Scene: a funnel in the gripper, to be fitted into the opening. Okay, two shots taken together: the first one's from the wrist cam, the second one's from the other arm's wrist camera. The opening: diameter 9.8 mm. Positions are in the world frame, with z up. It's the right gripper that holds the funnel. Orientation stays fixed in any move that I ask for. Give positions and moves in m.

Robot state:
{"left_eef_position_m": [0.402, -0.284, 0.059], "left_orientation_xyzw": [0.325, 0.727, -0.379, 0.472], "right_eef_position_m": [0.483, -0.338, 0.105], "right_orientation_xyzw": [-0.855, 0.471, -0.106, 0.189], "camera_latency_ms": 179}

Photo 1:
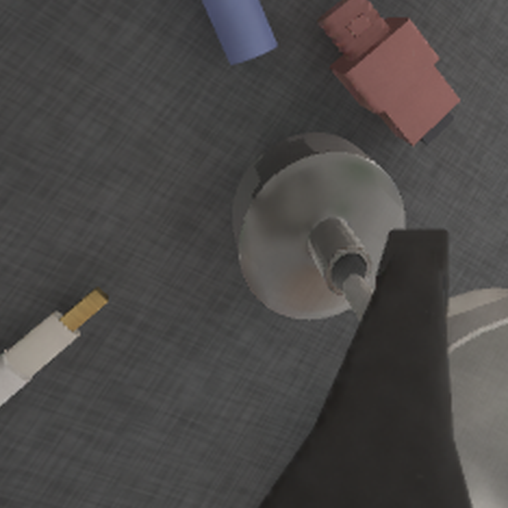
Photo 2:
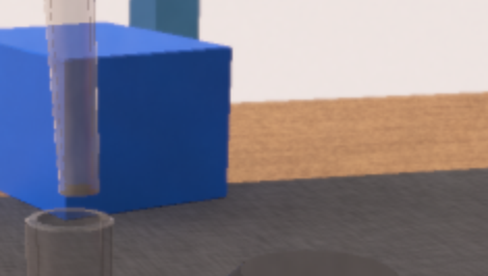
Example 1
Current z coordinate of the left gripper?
0.059
